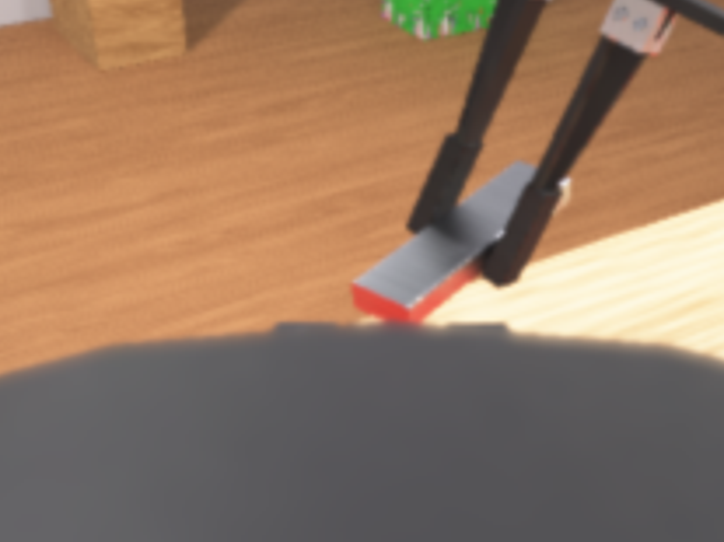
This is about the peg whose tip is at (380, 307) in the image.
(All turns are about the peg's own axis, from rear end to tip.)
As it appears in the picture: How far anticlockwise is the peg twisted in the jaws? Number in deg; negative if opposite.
12.6
